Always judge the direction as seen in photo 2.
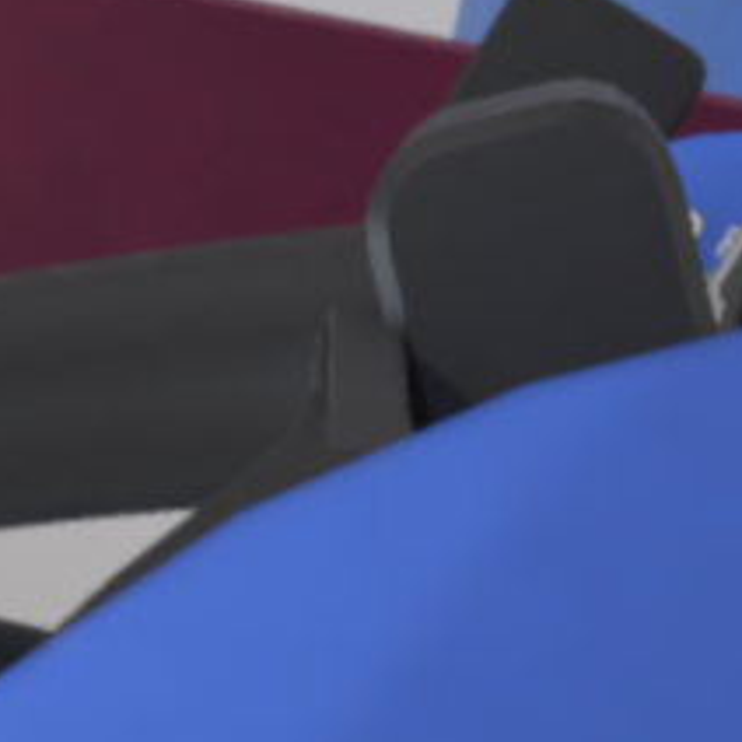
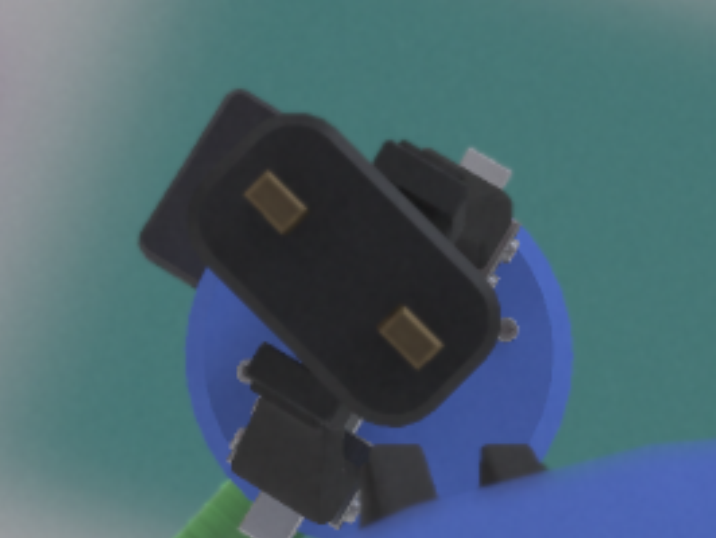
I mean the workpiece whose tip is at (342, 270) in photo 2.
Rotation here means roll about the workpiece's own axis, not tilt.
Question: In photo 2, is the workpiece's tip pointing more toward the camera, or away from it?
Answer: Toward

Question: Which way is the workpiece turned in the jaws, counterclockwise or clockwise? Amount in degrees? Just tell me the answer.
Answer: Clockwise, 13.8°

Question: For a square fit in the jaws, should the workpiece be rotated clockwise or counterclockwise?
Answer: Counterclockwise
